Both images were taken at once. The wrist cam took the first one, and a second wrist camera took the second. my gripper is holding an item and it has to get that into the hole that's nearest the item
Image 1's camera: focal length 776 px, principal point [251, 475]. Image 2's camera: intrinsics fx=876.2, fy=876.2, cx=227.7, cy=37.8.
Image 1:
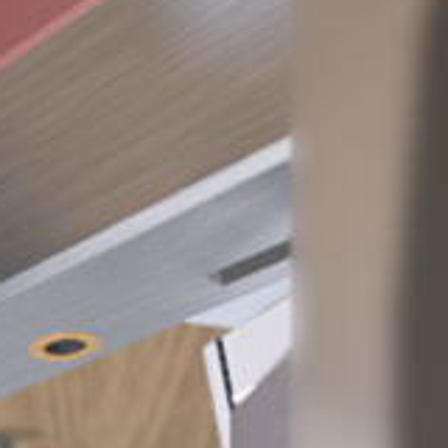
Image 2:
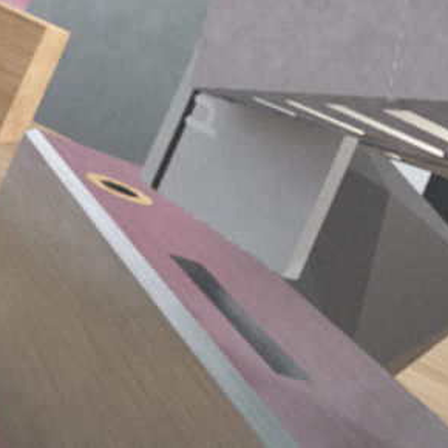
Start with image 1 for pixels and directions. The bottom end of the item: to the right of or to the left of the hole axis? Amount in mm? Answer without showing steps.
left, 6 mm
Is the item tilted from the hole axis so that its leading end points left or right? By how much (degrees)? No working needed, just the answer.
0 deg
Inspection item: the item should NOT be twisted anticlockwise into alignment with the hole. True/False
True
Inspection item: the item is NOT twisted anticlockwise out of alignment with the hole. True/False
False
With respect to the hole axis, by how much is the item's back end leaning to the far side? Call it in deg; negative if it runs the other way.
0
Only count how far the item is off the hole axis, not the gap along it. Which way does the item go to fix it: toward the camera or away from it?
Toward the camera, 4 mm.
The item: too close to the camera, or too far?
Too far
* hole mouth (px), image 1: [309, 239]
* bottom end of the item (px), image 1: [273, 309]
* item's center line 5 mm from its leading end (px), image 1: [281, 348]
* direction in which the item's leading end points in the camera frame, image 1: [-0.19, -0.96, 0.19]
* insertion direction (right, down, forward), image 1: [-0.19, -0.96, 0.19]
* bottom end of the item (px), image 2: [210, 225]
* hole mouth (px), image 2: [232, 310]
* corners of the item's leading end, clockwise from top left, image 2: [137, 179], [151, 183], [296, 281], [282, 278]
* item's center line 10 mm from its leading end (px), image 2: [249, 135]
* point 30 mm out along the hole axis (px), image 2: [358, 23]
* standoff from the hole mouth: 6 mm
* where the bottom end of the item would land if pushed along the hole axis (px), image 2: [188, 275]
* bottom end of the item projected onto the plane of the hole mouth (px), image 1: [264, 268]
